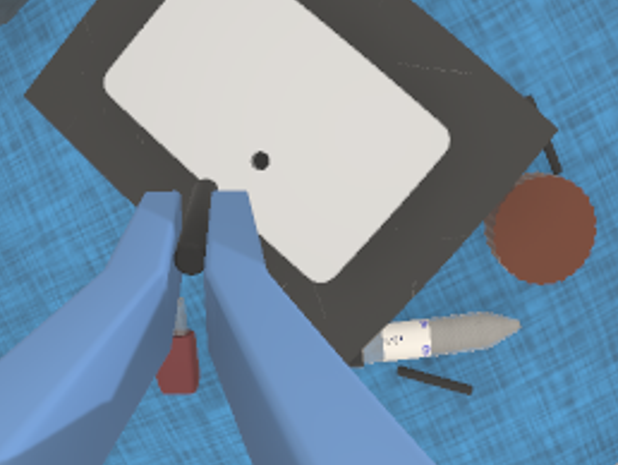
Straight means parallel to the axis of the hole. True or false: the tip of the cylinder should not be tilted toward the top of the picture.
True
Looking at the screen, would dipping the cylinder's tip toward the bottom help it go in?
Yes
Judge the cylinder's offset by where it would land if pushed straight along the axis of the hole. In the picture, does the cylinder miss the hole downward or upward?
It misses downward in the picture.
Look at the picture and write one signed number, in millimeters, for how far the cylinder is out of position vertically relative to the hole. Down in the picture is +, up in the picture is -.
+2.8 mm
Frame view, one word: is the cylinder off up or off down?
down
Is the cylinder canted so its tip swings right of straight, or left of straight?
Left
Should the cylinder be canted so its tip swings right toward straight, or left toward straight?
Right
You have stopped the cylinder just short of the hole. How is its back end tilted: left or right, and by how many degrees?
Right, 11°
